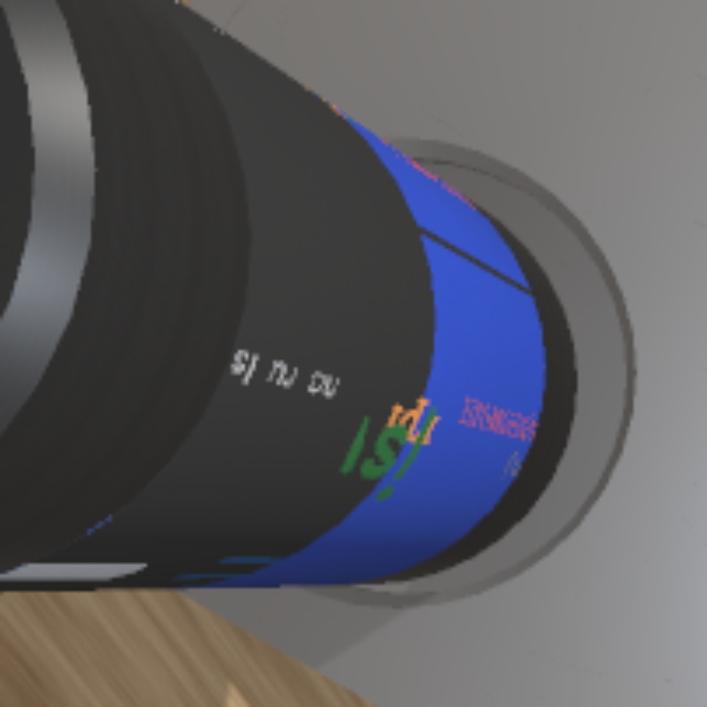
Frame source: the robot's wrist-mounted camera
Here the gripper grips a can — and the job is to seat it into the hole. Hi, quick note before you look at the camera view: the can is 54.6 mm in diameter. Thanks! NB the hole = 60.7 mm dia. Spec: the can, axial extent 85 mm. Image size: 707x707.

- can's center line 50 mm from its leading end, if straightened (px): (32, 268)
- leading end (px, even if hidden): (372, 380)
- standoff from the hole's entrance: 4 mm

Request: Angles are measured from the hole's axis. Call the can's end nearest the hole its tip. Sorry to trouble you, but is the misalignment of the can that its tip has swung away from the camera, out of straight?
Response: Yes

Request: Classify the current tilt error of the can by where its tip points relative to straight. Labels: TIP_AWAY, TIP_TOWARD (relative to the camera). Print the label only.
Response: TIP_AWAY
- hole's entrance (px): (398, 372)
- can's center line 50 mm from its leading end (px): (65, 288)
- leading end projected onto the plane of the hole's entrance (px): (390, 386)
